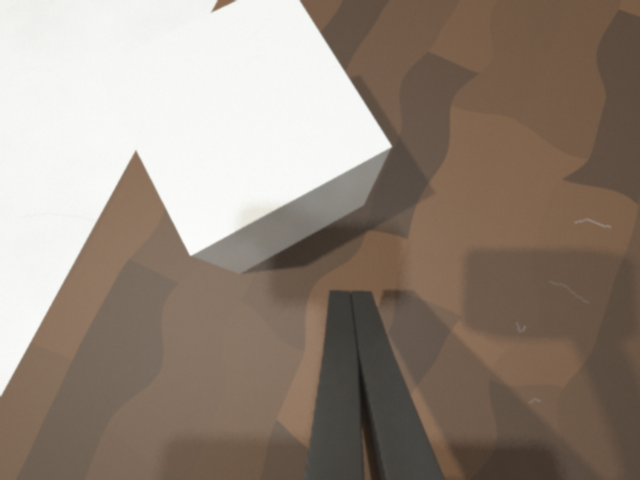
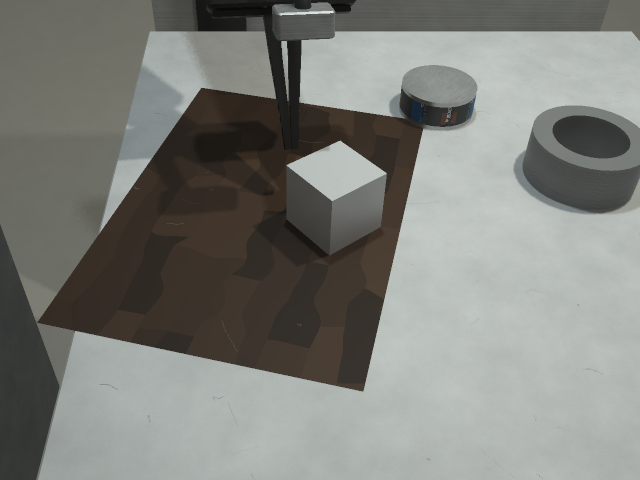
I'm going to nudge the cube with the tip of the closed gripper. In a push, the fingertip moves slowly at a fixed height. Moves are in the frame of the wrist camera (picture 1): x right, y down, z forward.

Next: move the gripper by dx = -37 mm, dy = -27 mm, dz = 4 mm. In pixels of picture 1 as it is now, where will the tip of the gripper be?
(230, 218)

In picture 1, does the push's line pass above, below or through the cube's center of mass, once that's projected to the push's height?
Below it

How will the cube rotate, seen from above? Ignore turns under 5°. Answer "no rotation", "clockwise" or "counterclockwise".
clockwise
